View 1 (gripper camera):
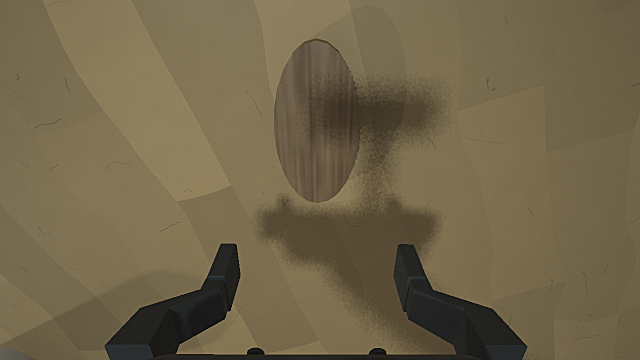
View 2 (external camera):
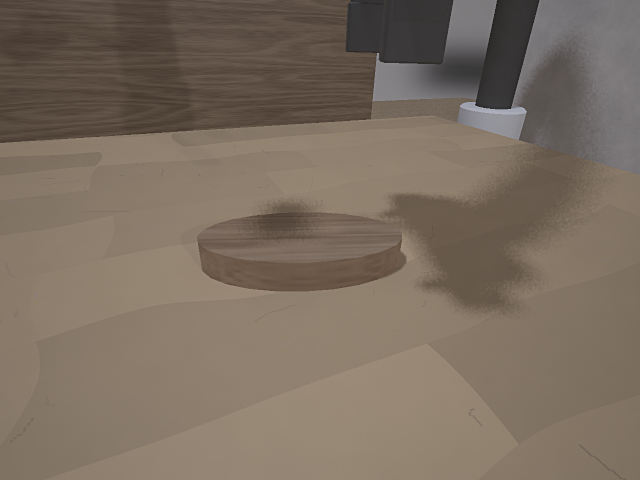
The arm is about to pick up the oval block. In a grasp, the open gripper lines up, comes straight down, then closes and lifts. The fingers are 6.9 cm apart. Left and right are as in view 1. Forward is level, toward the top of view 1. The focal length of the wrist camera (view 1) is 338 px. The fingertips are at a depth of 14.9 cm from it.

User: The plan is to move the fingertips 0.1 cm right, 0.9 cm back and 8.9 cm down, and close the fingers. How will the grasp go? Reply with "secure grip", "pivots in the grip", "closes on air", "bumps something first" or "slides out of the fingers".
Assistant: secure grip

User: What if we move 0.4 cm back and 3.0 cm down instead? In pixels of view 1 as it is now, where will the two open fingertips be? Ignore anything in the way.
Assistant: (251, 228) and (382, 228)

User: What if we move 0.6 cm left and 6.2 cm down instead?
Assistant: (250, 191) and (364, 192)
